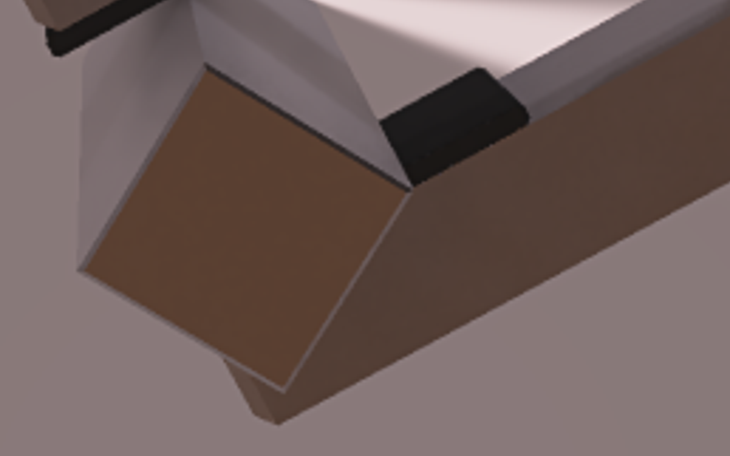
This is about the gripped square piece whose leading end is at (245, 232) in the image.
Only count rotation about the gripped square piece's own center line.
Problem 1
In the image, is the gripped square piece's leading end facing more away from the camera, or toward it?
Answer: toward
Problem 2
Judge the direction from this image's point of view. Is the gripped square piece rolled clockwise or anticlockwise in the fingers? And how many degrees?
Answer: 30 deg anticlockwise
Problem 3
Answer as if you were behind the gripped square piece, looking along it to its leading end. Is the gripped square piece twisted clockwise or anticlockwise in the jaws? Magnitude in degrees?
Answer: 30 deg clockwise
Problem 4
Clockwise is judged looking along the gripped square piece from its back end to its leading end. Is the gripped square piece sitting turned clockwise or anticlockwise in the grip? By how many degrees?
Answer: 30 deg clockwise
